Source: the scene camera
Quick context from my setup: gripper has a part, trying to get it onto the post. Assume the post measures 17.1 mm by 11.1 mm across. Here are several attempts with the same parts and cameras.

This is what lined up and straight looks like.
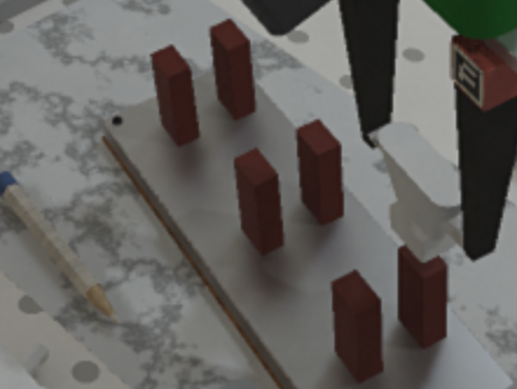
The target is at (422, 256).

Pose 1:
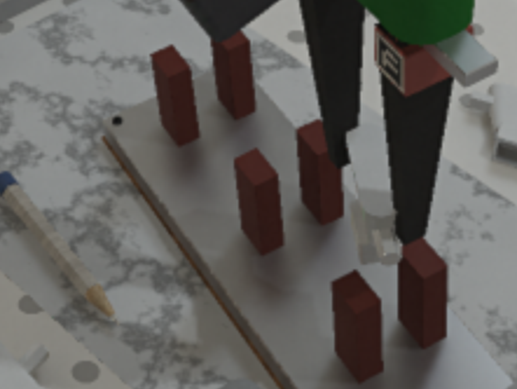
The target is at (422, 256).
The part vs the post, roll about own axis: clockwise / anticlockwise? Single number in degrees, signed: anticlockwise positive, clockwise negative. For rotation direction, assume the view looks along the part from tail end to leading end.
-23
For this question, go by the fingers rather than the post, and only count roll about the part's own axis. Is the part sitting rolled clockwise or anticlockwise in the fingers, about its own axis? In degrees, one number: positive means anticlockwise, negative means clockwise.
-23
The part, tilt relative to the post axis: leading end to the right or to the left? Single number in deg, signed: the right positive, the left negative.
0
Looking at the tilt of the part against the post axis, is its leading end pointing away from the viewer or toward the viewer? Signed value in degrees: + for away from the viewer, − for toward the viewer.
0
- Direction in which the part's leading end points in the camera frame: [0.11, 0.73, 0.68]
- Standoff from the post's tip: 8.1 mm

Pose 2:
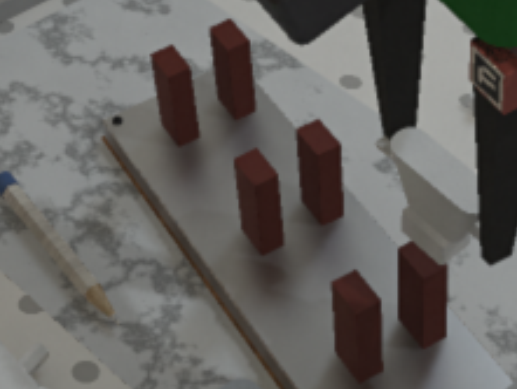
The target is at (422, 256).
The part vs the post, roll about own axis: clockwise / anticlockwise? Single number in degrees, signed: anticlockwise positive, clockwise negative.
10
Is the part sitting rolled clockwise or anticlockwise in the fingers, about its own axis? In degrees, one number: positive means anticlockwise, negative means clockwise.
10
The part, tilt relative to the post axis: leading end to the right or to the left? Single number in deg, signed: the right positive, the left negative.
-3
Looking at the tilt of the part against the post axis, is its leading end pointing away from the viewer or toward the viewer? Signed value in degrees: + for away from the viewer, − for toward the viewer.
4
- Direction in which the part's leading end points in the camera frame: [0.07, 0.68, 0.73]
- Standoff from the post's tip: 14.9 mm

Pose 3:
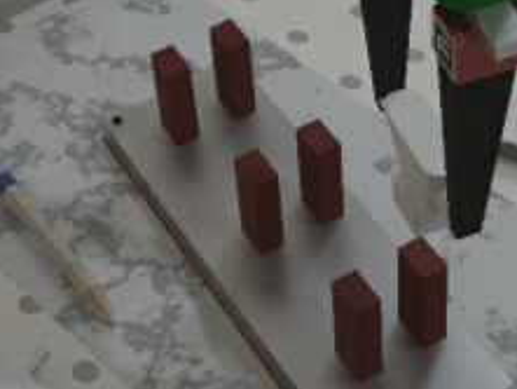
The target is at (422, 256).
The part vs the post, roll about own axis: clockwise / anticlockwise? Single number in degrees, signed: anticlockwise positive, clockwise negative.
-11
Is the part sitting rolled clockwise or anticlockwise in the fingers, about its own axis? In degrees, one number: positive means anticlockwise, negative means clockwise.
0
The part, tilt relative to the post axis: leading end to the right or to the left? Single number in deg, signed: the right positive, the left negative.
0
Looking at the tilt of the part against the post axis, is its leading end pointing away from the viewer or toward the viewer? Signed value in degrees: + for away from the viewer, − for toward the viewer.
-3
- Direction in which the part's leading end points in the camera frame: [0.12, 0.76, 0.64]
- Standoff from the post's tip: 29.2 mm

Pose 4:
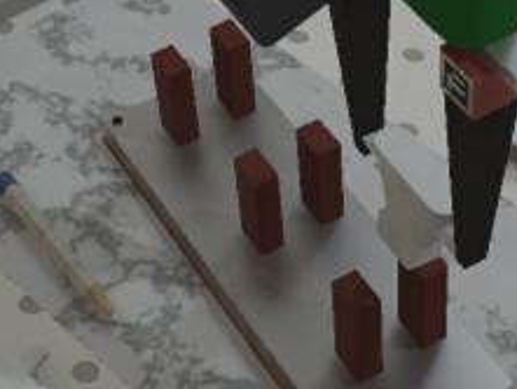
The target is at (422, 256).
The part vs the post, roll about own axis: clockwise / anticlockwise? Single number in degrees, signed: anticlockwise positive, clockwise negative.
0
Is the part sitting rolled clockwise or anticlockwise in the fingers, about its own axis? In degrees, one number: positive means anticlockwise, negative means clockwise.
0
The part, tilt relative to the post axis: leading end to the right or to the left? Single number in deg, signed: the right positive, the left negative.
-6
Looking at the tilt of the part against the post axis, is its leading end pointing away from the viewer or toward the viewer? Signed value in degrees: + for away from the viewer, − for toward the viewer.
-1
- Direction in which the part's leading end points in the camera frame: [0.01, 0.74, 0.67]
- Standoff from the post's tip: 12.0 mm

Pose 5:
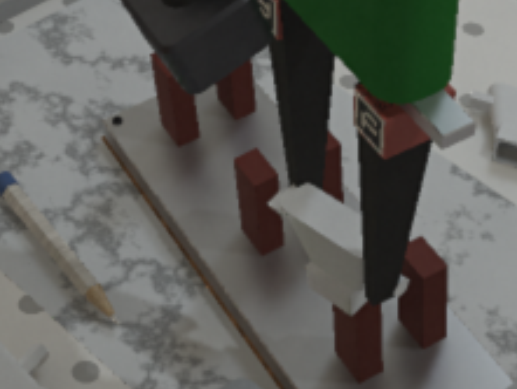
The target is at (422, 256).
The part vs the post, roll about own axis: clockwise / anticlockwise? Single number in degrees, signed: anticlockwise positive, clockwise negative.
17
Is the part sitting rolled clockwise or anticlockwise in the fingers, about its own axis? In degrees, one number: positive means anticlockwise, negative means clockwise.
17
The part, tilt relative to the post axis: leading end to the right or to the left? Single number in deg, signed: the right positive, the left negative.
3
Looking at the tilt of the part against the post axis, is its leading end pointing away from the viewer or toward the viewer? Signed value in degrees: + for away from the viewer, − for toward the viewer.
1
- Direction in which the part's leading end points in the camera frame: [0.17, 0.71, 0.68]
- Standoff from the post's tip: 3.6 mm
